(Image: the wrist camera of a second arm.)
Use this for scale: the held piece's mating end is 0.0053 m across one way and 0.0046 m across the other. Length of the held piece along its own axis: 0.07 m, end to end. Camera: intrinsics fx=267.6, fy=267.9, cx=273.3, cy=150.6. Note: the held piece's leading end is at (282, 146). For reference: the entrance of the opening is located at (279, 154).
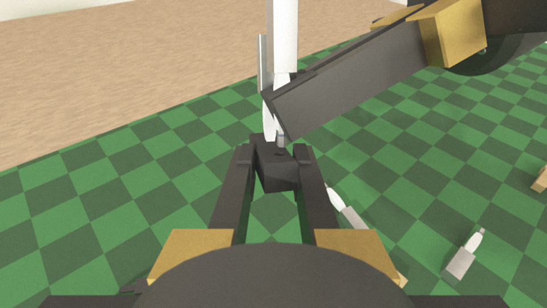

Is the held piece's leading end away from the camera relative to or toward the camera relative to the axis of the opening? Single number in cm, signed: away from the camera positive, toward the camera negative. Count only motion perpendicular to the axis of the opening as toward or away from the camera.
0.1
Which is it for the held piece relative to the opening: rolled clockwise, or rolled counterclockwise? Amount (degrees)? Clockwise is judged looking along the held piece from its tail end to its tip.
Unclear from this view: probably between 36° clockwise and 11° counterclockwise. I'd look again from closer, or from another side.
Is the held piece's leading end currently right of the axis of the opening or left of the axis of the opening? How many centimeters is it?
right, 0.1 cm
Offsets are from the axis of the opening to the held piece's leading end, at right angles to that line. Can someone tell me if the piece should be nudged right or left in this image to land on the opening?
It should be nudged left.
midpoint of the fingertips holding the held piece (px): (274, 116)
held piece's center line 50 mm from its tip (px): (281, 46)
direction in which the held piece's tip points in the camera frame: [0.01, 0.94, 0.34]
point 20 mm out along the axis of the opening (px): (279, 117)
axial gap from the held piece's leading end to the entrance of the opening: 0.4 cm
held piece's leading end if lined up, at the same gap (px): (279, 146)
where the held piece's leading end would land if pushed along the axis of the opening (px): (282, 153)
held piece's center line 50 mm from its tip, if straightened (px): (281, 46)
